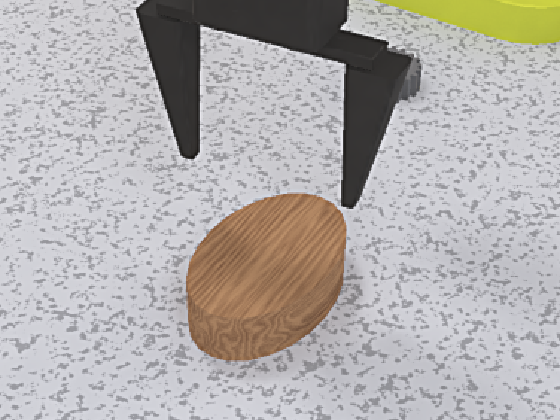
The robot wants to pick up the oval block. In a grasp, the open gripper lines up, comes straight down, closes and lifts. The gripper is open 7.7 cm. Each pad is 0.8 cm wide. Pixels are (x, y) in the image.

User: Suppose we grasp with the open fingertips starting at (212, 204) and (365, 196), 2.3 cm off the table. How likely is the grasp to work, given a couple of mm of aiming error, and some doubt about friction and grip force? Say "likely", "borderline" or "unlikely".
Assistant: unlikely
